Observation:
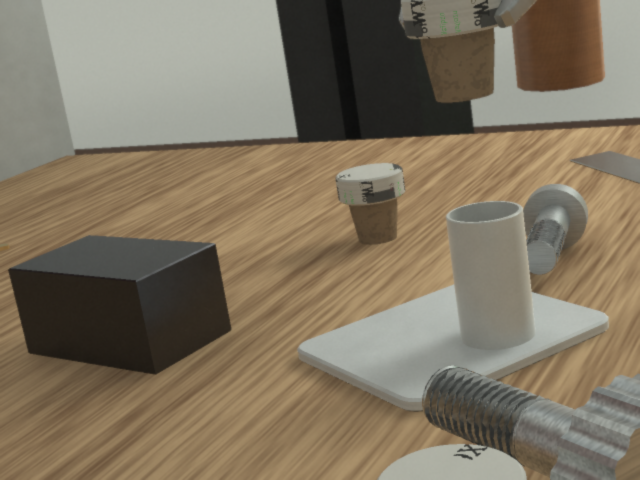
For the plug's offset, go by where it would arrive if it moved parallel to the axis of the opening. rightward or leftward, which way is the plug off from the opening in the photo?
leftward
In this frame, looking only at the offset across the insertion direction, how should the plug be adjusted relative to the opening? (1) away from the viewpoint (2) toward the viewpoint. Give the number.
1
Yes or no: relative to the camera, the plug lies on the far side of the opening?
No
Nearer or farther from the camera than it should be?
nearer
